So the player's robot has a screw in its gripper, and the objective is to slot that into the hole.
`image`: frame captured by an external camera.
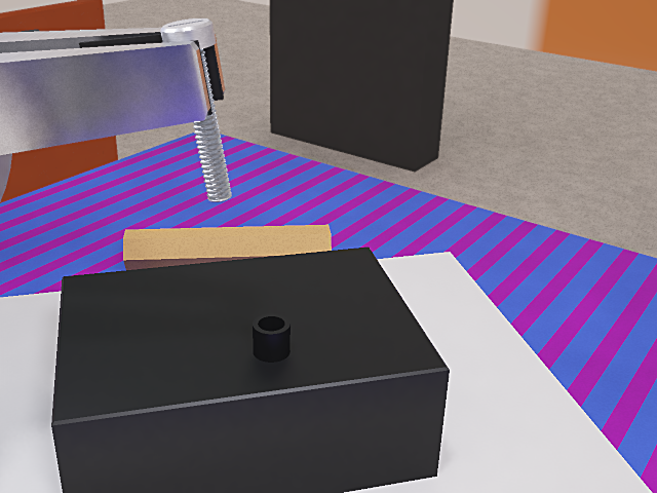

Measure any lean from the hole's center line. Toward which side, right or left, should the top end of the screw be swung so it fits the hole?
right

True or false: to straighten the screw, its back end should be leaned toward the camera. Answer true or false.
true

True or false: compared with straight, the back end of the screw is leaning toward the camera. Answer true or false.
false

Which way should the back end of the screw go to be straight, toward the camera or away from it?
Toward the camera, by 2°.

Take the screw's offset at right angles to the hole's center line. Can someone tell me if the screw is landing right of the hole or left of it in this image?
It's landing left of it.

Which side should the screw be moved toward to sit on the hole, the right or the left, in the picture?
right

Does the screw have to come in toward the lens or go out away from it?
in

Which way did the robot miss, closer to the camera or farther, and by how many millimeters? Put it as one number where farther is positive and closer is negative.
+2.6 mm

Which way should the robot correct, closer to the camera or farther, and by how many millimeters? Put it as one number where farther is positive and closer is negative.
-2.6 mm
